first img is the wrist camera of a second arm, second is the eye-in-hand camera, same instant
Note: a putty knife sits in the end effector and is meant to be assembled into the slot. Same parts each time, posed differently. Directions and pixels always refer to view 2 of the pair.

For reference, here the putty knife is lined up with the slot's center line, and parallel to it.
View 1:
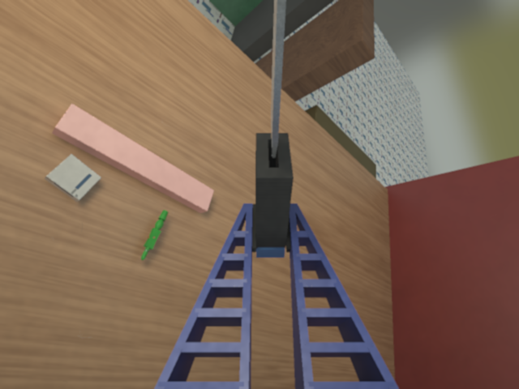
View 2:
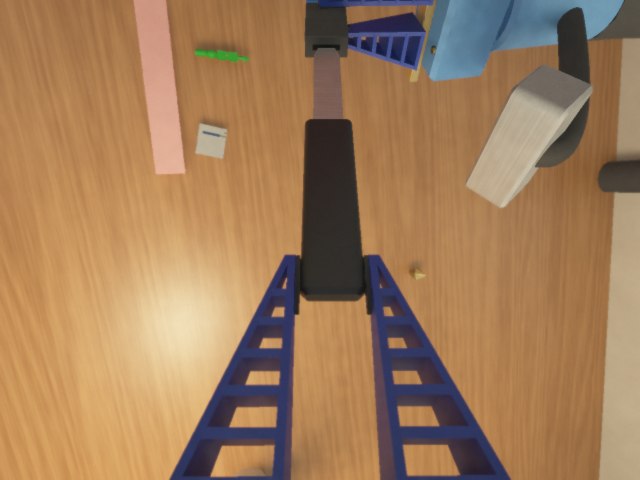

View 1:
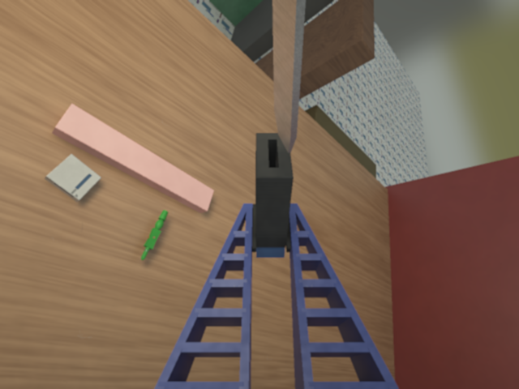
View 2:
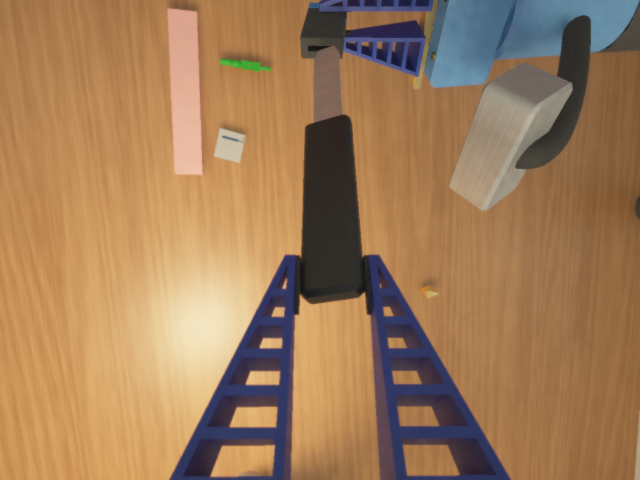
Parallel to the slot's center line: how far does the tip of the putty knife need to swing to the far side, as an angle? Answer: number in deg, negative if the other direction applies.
+1.6

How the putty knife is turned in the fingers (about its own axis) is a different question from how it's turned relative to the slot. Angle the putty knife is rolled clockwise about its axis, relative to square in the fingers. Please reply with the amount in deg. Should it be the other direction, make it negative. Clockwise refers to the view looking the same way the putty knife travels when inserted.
-19.0
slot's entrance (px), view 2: (321, 48)

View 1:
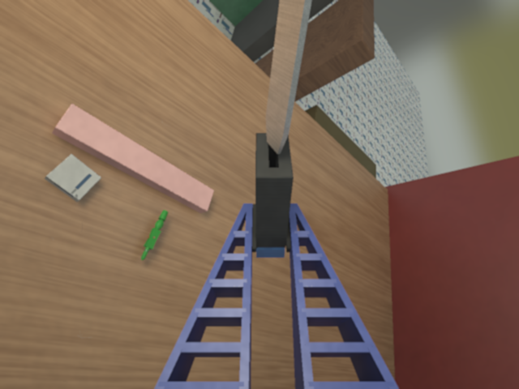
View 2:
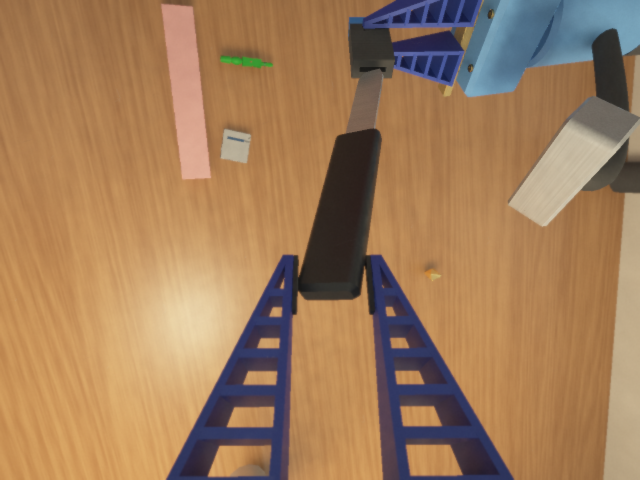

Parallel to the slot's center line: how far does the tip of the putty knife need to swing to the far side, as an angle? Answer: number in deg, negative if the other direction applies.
-8.6

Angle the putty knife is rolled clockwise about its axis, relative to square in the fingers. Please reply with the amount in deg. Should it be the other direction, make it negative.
-20.2
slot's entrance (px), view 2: (372, 69)

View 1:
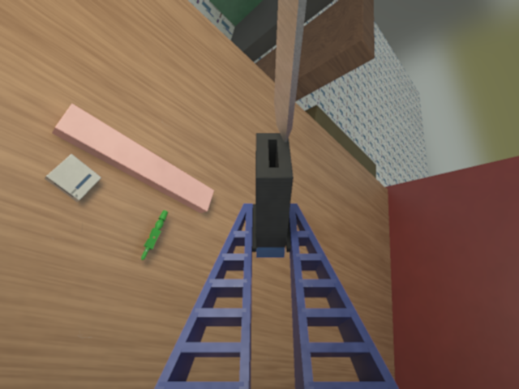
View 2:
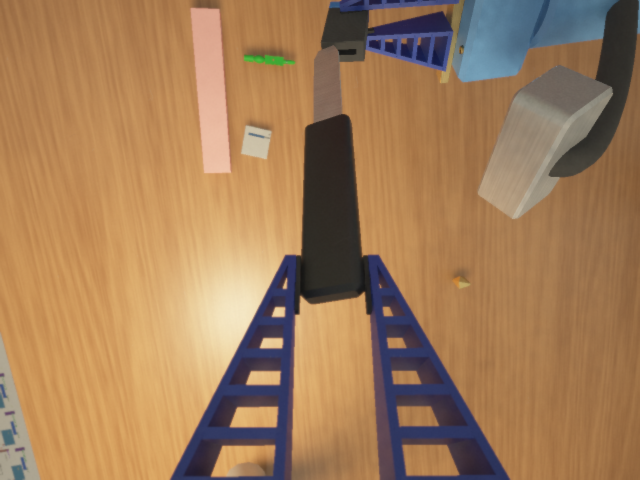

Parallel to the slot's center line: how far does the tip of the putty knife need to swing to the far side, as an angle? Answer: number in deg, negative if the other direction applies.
-1.7

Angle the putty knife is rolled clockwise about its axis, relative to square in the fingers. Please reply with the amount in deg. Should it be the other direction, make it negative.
-21.6
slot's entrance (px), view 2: (342, 52)

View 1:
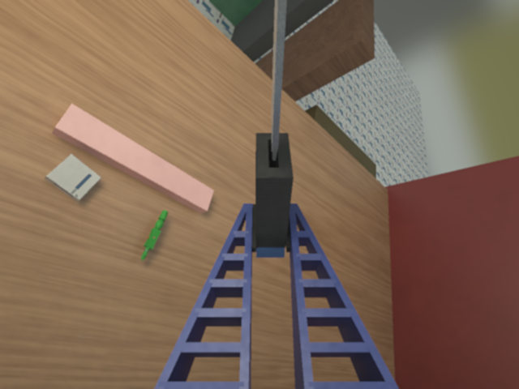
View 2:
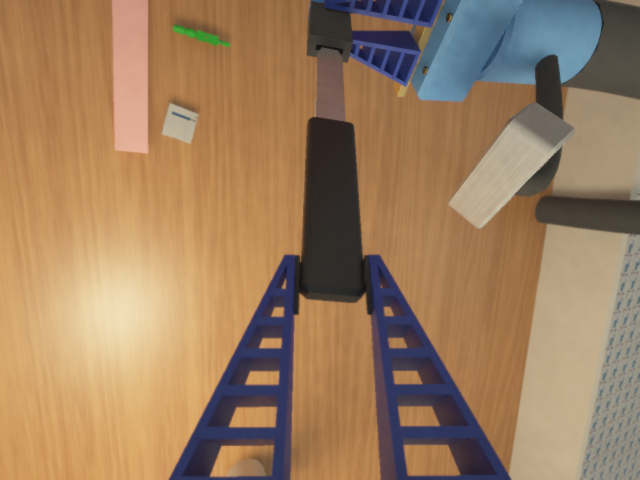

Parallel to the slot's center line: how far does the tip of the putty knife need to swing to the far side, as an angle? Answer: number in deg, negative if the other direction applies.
-0.1

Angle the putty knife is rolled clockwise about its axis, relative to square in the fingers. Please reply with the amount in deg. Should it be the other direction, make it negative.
+10.3
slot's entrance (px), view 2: (329, 49)
